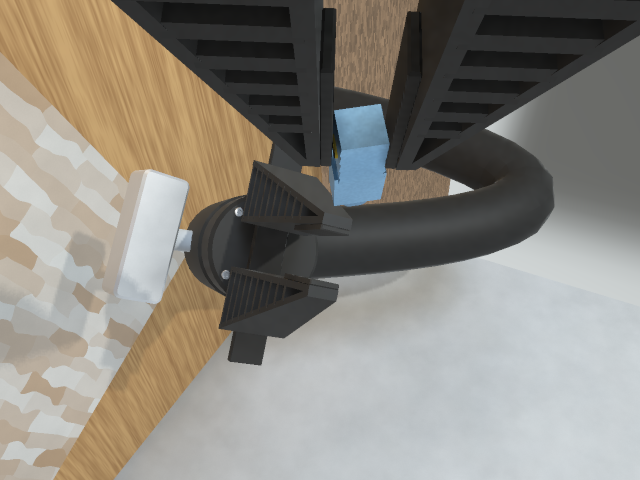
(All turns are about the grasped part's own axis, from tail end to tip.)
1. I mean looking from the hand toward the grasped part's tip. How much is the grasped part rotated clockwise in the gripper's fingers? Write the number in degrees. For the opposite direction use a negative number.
-11
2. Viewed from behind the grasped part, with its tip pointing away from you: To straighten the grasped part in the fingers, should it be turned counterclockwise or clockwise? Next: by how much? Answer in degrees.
Clockwise, 11°
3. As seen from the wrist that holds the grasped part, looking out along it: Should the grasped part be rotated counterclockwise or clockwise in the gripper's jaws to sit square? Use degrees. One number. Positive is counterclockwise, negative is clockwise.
-11
